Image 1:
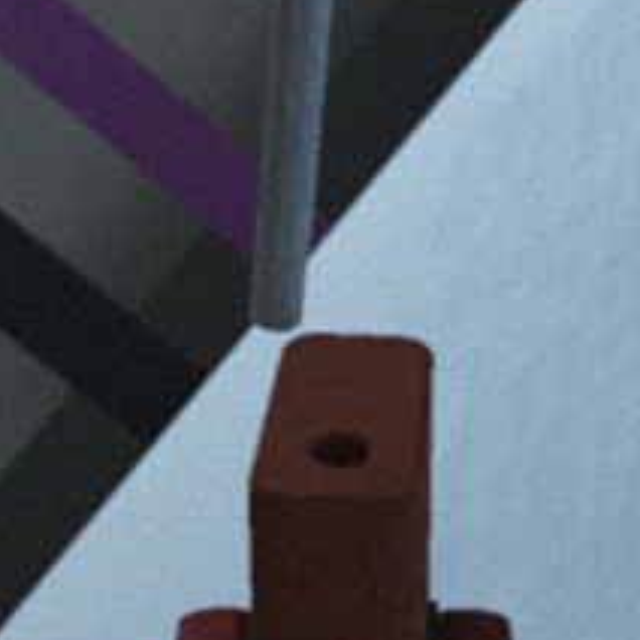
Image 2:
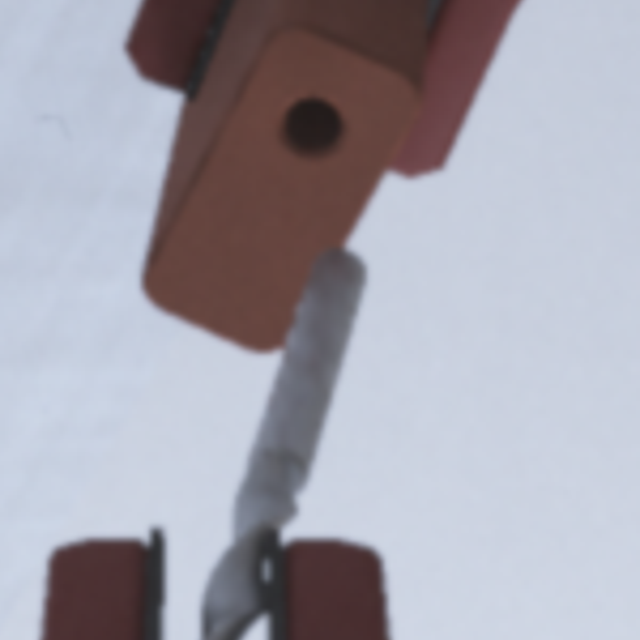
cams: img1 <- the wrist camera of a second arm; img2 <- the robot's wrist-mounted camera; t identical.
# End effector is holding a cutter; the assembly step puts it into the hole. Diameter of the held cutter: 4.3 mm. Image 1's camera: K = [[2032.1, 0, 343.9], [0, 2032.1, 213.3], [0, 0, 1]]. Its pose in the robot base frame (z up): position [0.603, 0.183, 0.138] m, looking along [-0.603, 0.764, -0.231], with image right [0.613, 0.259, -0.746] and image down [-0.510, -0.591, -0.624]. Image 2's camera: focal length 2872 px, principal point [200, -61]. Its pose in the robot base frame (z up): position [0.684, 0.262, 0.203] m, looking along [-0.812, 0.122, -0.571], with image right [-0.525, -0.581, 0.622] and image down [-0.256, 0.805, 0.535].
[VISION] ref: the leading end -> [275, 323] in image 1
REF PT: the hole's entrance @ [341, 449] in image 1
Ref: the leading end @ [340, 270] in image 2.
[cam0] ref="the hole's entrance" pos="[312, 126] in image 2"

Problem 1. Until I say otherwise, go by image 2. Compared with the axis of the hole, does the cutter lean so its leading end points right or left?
Right
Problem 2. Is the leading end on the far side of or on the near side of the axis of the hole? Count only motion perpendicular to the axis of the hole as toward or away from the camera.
Far side
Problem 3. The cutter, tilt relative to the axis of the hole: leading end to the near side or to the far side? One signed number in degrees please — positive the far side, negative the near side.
-1
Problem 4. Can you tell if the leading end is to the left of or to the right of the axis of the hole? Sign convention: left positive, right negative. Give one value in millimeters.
-3.3
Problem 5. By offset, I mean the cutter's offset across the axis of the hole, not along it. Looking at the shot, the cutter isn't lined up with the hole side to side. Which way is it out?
Right
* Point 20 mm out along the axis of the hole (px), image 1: [340, 219]
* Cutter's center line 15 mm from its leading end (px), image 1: [290, 149]
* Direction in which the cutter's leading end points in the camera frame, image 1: [-0.09, 0.92, 0.37]
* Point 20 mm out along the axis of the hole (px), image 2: [297, 245]
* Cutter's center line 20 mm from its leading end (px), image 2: [298, 404]
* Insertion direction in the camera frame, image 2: [0.09, -0.36, 0.93]
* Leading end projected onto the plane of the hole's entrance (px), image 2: [344, 225]
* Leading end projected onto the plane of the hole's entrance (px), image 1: [277, 405]
